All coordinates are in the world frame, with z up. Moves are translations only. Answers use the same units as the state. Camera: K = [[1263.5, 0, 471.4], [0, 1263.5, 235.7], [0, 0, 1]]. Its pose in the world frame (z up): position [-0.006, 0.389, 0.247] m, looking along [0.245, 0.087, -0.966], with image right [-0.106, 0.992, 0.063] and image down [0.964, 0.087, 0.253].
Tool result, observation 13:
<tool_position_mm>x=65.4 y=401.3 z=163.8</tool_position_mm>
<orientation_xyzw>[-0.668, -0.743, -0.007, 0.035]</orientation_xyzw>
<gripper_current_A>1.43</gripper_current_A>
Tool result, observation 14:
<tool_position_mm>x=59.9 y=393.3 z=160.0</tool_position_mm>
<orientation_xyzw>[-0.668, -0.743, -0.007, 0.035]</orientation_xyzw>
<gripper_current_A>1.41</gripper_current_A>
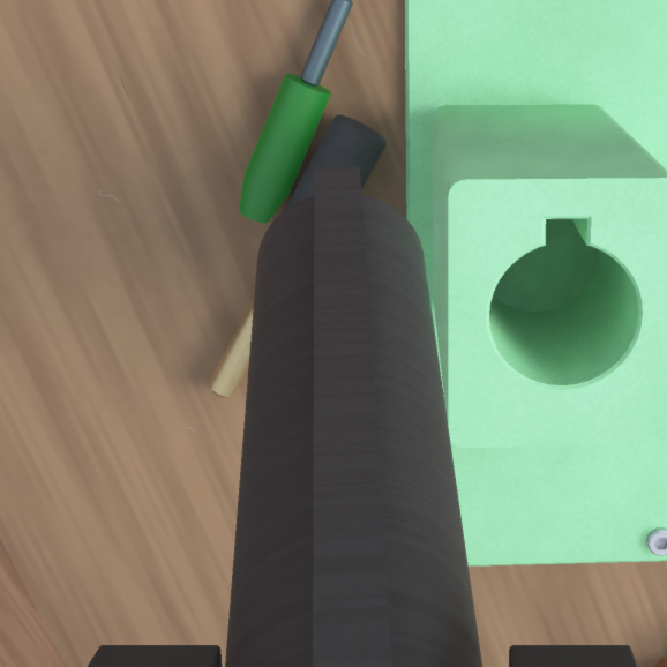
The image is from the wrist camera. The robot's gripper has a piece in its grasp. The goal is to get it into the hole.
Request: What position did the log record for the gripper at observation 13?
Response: x=65.4 y=401.3 z=163.8
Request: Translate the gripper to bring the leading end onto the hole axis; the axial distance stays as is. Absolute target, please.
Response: x=69.2 y=426.2 z=160.0
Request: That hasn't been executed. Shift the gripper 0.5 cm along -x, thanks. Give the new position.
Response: x=54.9 y=393.3 z=160.0
